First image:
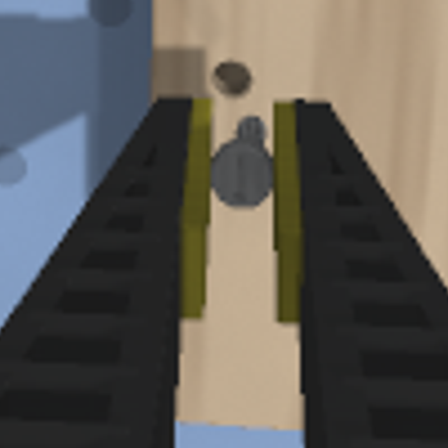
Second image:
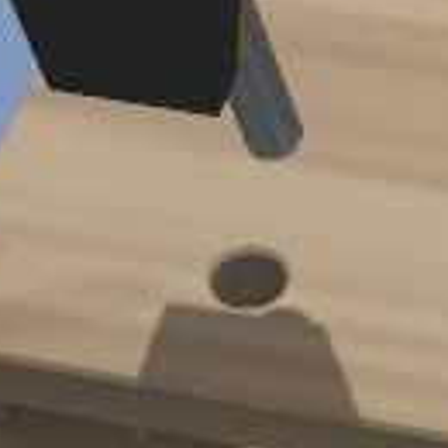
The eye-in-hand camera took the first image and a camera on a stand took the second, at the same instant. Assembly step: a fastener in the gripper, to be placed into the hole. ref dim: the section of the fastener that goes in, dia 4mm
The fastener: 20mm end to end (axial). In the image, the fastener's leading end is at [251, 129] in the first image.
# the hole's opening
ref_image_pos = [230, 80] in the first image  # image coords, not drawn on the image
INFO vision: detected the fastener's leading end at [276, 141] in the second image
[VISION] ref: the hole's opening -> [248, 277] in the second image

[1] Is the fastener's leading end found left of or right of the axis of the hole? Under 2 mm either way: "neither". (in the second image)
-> right

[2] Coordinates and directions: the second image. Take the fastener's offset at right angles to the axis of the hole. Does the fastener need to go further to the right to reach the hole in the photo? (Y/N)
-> N
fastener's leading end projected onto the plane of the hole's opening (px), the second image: [288, 251]
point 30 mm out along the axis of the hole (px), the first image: [226, 190]

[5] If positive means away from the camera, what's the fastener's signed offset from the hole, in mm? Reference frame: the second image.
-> +2.0 mm

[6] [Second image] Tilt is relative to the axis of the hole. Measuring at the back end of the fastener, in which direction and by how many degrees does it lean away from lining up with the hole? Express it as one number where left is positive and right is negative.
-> +11°

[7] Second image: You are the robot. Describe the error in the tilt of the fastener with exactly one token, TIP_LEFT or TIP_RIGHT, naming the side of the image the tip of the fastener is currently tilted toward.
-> TIP_RIGHT
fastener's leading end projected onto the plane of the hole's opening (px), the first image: [251, 94]
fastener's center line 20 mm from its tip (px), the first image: [241, 177]
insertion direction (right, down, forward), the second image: [0.01, 0.57, 0.82]
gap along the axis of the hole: 10.3 mm
